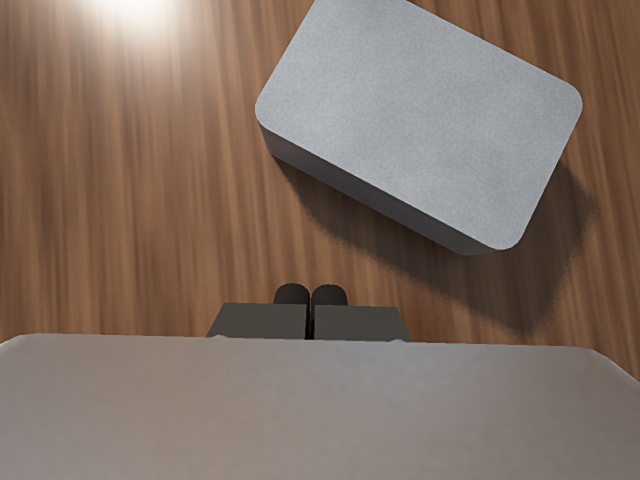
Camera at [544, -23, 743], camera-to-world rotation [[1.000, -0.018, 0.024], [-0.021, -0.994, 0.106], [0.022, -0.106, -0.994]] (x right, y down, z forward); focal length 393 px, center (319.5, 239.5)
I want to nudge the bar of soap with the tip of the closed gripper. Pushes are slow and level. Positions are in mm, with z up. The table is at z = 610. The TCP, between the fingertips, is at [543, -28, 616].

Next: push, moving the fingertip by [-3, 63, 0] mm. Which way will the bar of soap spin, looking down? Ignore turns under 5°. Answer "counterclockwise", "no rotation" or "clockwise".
clockwise
